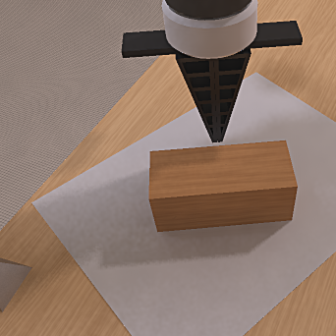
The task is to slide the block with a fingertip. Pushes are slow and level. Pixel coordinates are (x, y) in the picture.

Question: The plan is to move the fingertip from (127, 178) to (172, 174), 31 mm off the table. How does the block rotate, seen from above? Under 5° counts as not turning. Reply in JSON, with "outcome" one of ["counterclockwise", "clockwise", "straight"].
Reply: {"outcome": "straight"}
